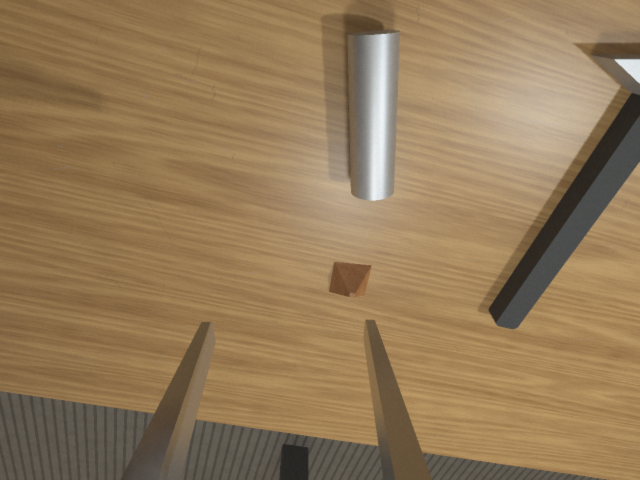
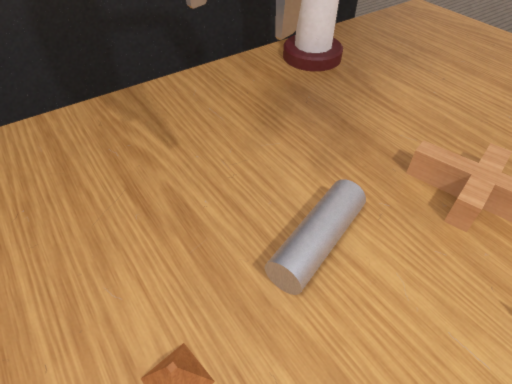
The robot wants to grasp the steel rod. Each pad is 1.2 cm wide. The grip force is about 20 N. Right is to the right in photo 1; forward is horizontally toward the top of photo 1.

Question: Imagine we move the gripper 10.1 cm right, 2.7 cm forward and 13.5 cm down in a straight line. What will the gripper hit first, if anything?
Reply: Nothing
